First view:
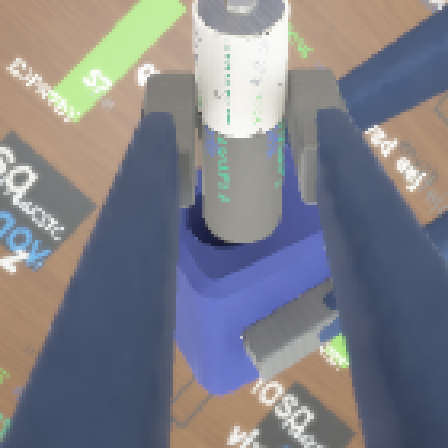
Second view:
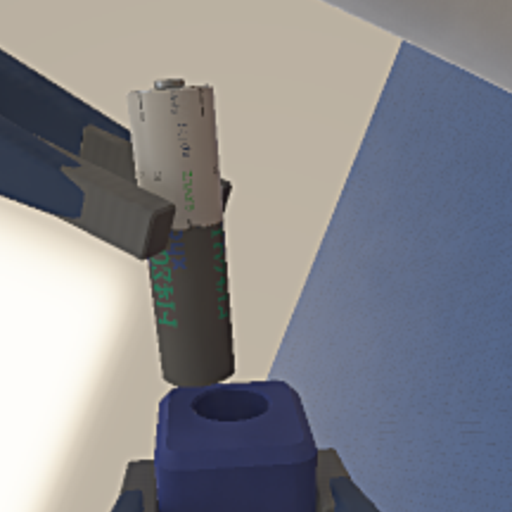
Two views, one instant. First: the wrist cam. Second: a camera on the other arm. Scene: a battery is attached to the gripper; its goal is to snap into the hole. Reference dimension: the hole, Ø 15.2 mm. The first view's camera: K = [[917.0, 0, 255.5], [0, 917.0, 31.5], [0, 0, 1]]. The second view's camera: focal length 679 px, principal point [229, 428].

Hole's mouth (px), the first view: [225, 213]
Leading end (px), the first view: [242, 212]
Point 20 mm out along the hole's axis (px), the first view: [223, 142]
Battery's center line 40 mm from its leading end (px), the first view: [241, 54]
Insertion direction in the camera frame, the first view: [0.00, 0.76, 0.65]
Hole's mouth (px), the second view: [231, 402]
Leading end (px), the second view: [199, 374]
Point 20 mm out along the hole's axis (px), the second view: [227, 306]
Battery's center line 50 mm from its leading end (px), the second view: [169, 88]
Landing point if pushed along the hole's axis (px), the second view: [201, 405]
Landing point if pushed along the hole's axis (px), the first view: [242, 234]
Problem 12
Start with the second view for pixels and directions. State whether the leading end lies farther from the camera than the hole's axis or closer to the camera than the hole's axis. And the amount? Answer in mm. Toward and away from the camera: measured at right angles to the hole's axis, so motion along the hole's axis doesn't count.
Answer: Closer, 0.4 mm
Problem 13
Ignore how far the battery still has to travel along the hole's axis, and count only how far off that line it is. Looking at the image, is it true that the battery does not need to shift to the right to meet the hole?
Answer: No
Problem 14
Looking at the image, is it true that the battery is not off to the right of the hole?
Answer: Yes
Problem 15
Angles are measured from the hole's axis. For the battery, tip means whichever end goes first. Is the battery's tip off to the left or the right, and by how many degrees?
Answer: The right, 2°
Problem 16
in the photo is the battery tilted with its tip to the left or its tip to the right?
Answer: right
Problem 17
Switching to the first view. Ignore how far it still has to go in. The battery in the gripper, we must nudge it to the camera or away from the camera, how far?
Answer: Away from the camera, 5.2 mm.
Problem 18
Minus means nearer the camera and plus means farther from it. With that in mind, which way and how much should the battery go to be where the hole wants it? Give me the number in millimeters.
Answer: +5.2 mm
